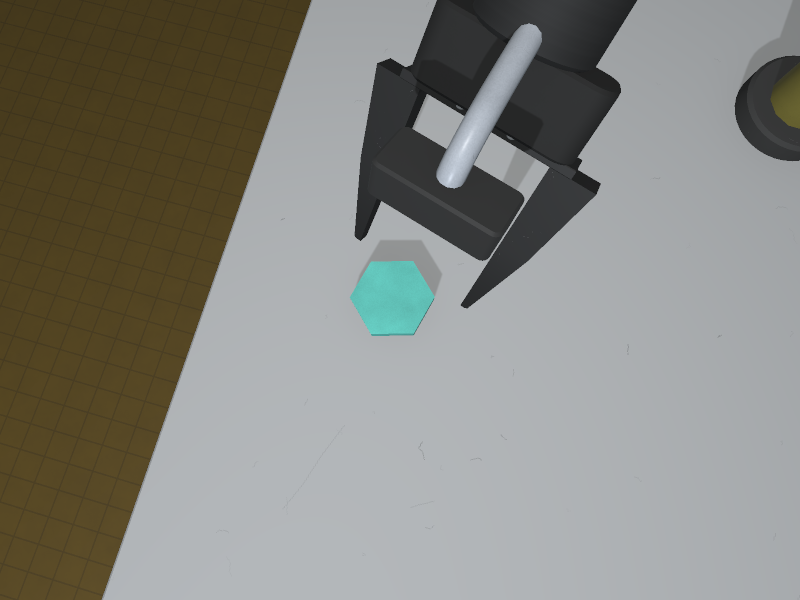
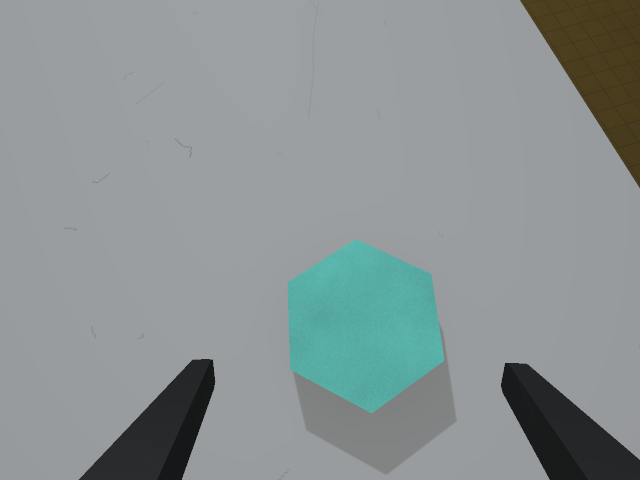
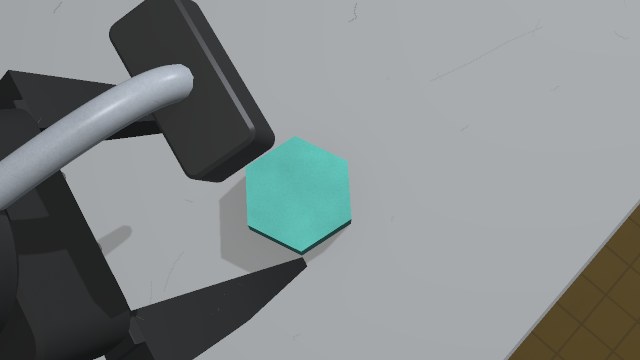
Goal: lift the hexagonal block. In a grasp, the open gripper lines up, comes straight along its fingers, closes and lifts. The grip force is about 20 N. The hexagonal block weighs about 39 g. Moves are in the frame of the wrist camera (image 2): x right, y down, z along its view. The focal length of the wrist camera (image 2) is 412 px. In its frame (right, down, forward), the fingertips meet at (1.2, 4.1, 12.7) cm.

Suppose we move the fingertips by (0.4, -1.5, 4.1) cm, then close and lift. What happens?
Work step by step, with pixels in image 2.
Open fingertips: (248, 301) and (467, 303)
Their height above the table: 1.2 cm
Way in: clear.
The fingers overlap it by 0.7 cm from their tips.
Width at the pads: 5.9 cm
Once gripped, the pads press on it about 5° from head-on.
Weight: about 39 g
Center of mass: (361, 322)
The pads can hold that.
Answer: It's held firmly, and lifts cleanly.

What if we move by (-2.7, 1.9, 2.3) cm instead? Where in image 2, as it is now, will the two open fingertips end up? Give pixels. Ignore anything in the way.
(156, 402) and (399, 405)

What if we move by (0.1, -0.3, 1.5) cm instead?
(229, 348) and (488, 351)
